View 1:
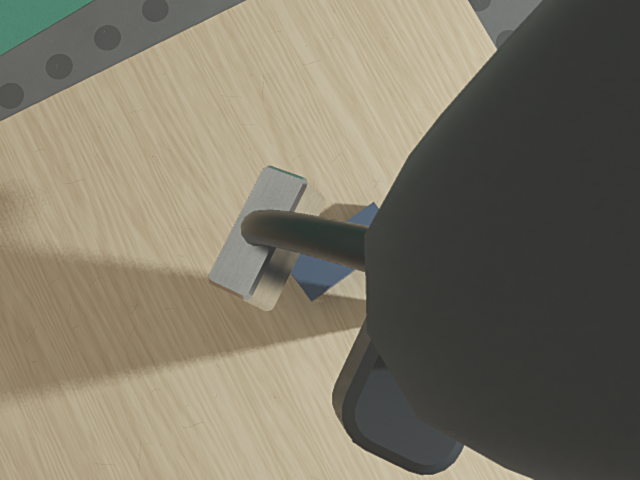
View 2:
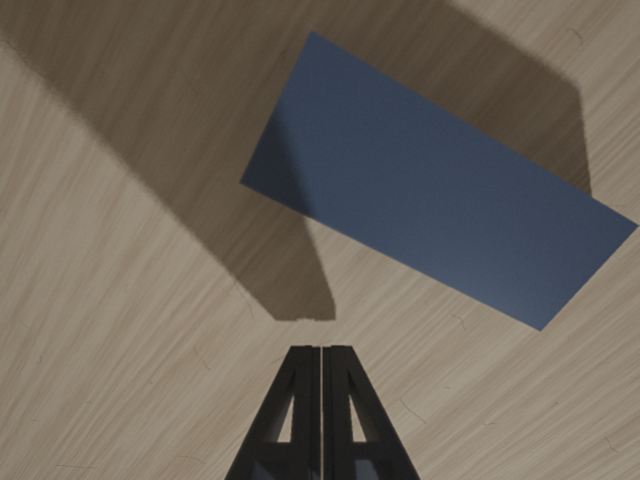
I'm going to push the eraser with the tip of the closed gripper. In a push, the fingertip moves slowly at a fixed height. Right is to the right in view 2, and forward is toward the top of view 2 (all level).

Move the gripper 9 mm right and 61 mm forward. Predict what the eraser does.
It slides, and turns clockwise by about 50° (seen from above).

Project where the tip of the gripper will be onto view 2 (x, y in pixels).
(384, 28)

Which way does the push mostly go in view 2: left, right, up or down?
up

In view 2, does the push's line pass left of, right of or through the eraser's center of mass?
Left of it

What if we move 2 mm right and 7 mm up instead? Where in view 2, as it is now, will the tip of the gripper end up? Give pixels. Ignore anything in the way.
(333, 378)
